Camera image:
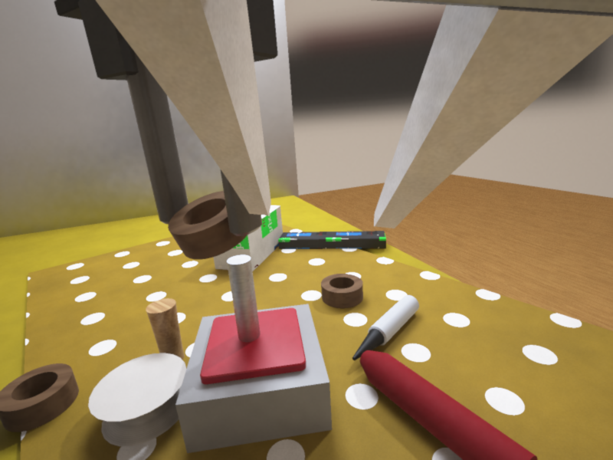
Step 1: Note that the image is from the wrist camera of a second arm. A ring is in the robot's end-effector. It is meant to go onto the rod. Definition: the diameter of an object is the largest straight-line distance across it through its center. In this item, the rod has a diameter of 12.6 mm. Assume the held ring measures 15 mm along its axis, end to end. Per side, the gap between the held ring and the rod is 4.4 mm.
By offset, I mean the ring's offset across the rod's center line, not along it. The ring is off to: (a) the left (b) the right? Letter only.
a
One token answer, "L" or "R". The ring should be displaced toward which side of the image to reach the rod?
R
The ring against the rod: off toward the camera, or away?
toward the camera
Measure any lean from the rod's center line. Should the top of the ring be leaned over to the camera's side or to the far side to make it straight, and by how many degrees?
To the far side, 12 degrees.
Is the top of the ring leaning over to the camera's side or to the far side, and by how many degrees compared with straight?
To the camera's side, 12 degrees.
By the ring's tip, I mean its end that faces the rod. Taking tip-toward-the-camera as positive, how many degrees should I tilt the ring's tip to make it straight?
12 degrees
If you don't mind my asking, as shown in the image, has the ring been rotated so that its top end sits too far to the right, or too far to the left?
Its top end sits 16° too far to the left.
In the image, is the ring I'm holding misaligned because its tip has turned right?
Yes
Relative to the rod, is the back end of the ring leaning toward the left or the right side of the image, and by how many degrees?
Toward the left side, 16 degrees
